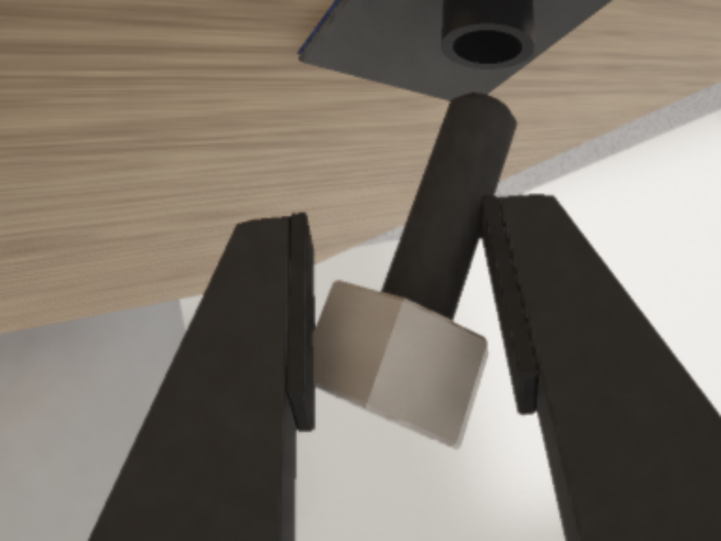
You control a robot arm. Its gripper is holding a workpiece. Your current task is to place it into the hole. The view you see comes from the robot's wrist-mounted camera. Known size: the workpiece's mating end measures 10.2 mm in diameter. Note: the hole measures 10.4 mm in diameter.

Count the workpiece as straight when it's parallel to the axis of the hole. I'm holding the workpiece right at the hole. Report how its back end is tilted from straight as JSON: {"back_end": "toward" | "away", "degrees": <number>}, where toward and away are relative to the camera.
{"back_end": "away", "degrees": 3}
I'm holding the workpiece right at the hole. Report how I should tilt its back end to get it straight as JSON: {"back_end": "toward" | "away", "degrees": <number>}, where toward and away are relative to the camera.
{"back_end": "toward", "degrees": 3}
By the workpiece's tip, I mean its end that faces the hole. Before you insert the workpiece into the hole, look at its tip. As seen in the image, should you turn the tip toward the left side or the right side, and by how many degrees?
The left side, 17 degrees
